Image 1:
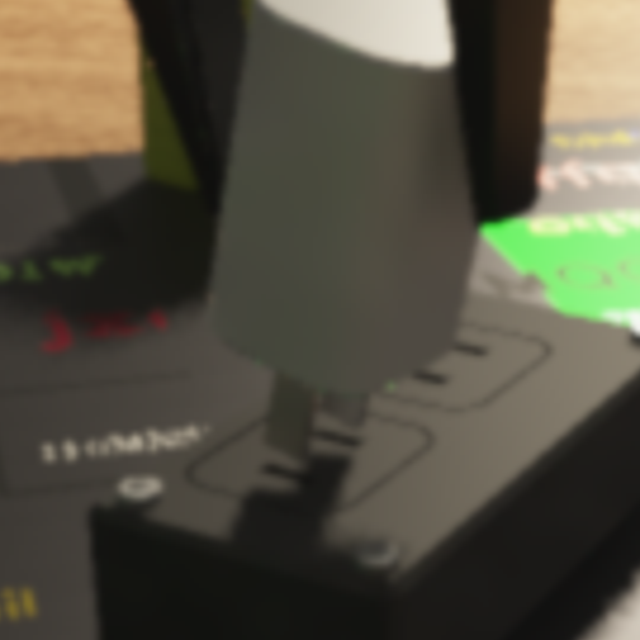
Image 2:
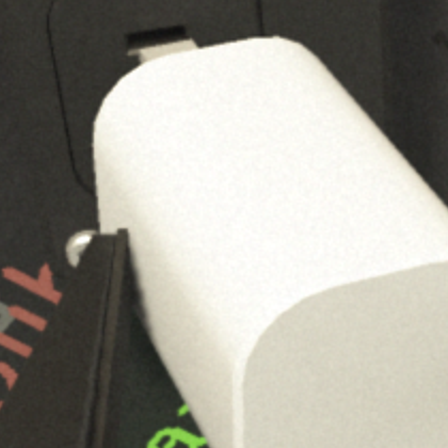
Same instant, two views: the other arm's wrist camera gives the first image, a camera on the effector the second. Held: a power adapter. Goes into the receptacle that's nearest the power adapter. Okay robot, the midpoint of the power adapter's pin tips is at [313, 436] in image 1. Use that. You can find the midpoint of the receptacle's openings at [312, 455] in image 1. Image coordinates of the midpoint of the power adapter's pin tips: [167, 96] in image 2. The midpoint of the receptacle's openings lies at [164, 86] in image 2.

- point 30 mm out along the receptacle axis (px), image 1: [308, 241]
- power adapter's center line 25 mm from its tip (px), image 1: [344, 270]
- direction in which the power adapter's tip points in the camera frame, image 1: [-0.21, 0.83, 0.52]
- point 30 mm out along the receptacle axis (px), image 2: [197, 230]
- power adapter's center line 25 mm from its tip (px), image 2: [242, 206]
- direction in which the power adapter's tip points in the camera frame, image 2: [-0.37, -0.56, 0.74]
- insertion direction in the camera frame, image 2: [-0.17, -0.61, 0.78]
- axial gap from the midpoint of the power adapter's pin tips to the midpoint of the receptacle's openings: 2.7 mm
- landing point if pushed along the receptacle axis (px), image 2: [164, 85]
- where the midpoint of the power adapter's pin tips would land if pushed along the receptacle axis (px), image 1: [313, 454]
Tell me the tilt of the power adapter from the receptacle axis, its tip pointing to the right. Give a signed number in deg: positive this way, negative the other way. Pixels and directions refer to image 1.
-10
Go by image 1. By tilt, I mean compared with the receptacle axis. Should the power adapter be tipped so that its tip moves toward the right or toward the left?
Its tip should move toward the right.
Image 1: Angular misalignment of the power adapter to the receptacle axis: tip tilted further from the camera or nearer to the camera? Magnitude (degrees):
7 degrees further
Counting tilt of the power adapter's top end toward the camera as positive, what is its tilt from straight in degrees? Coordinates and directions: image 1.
7°
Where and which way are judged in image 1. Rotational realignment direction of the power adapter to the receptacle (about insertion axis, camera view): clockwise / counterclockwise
counterclockwise
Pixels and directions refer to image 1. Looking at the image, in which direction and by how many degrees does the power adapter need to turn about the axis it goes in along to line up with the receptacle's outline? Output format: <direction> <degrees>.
counterclockwise 4
